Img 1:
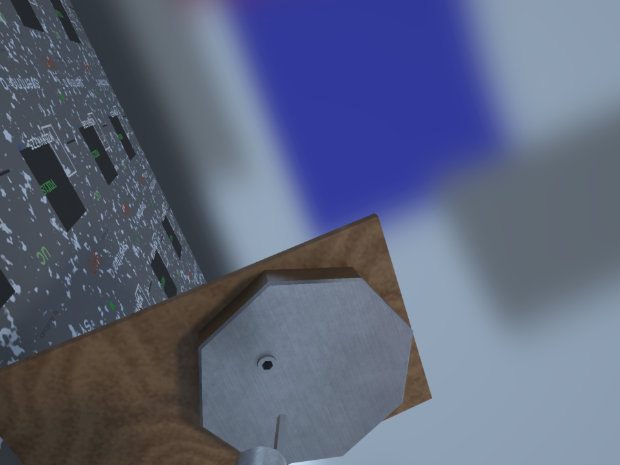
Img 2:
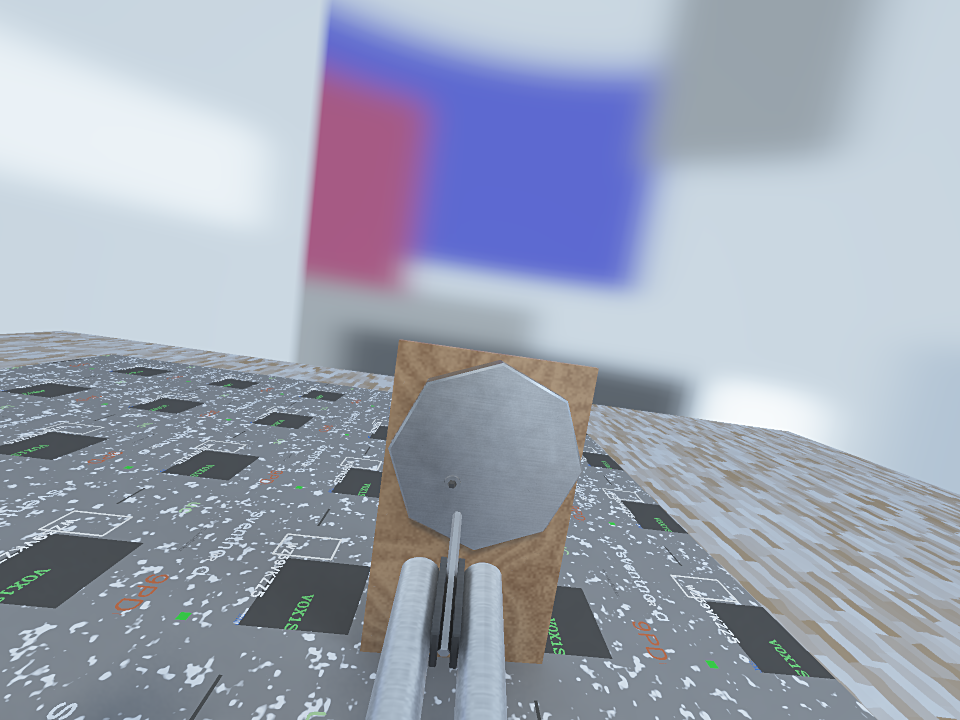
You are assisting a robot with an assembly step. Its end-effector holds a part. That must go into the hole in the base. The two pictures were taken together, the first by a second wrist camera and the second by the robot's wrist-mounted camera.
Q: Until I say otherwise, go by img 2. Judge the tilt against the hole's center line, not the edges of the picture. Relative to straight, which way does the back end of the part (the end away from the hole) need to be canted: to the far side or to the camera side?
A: Camera side
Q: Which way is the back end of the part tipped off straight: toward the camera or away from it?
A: The back end is tipped away from the camera.
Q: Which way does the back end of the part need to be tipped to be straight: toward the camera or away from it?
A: The back end needs to be tipped toward the camera.
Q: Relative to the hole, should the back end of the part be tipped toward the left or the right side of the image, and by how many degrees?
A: Toward the right side, 5 degrees
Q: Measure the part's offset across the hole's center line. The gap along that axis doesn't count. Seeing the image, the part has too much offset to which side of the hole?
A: The right
